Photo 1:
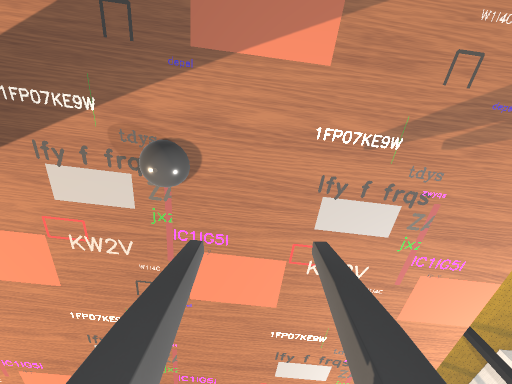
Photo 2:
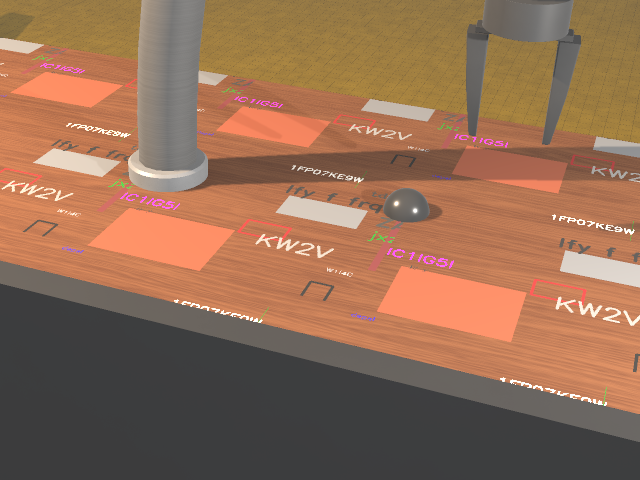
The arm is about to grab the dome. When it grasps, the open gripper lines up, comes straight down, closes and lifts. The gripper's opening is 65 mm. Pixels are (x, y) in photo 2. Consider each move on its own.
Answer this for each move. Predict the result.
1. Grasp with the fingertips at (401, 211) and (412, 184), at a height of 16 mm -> It slips out of the fingers as they lift.
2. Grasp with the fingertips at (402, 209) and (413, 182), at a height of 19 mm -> It slips out of the fingers as they lift.
